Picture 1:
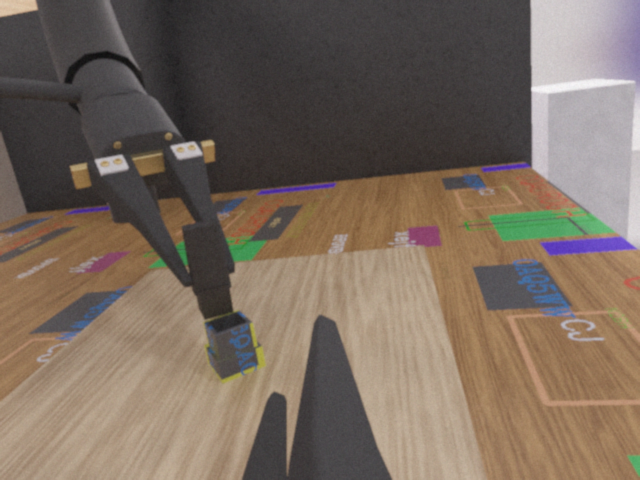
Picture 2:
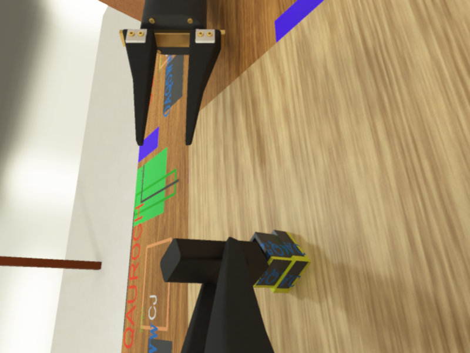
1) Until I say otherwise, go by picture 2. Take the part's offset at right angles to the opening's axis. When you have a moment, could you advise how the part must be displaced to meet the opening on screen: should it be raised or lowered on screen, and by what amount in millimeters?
Raised, 2.6 mm

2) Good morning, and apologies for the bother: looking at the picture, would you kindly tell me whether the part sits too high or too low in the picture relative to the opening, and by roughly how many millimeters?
Too low, by 2.6 mm

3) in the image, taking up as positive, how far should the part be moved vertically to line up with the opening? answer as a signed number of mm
+2.6 mm

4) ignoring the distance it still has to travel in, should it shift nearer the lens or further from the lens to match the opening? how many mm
further from the lens, 7.5 mm

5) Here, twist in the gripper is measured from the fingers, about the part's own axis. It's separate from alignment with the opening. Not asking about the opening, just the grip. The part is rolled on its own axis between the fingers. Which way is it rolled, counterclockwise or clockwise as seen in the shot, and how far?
Clockwise, 6°

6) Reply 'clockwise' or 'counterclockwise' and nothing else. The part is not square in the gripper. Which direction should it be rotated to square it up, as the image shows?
counterclockwise

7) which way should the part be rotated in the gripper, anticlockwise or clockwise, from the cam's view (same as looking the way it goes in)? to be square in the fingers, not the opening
anticlockwise

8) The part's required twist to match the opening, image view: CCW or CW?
CCW

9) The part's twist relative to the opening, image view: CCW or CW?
CW
